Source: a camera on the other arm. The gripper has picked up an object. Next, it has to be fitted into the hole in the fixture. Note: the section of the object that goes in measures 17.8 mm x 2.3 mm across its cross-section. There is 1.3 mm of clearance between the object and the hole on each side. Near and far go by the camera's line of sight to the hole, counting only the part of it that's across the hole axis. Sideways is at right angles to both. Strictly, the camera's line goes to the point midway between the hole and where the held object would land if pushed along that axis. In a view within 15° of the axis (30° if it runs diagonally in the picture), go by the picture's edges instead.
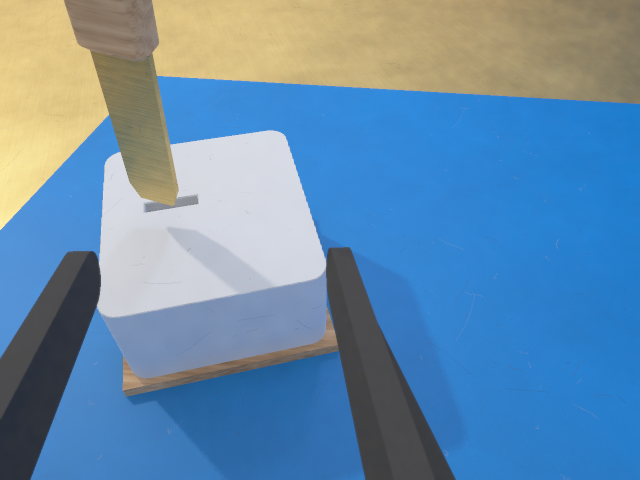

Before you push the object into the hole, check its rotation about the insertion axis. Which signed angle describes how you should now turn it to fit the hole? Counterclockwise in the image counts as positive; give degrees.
+28.2°

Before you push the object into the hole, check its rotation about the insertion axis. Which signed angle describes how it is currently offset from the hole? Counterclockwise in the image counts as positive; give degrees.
-28.2°

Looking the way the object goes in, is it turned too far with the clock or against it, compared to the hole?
With it

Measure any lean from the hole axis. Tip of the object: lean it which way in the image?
Right

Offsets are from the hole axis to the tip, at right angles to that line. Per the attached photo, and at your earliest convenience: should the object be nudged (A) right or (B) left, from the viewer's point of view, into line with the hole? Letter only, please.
A

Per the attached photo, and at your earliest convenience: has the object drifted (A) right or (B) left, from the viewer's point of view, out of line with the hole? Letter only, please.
B

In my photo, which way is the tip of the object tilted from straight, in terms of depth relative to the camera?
Away from the camera

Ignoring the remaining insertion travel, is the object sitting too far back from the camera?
No.
